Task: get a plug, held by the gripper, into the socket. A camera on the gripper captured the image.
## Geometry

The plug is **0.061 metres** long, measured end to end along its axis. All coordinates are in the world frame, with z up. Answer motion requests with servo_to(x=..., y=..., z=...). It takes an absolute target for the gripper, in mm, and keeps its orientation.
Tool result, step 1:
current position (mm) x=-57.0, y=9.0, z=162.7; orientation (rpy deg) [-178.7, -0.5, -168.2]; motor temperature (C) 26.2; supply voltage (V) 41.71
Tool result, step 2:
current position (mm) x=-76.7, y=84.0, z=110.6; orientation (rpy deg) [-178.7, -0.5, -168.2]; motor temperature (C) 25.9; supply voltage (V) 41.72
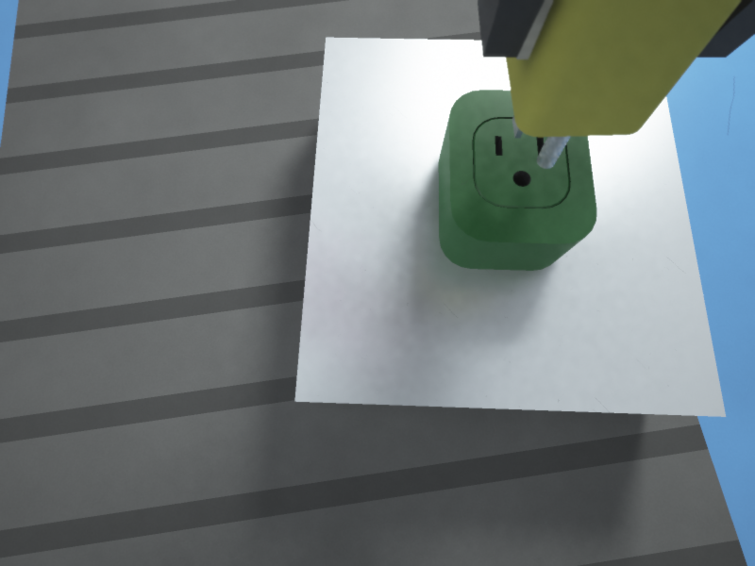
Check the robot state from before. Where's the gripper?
x=-76.7, y=84.0, z=110.6
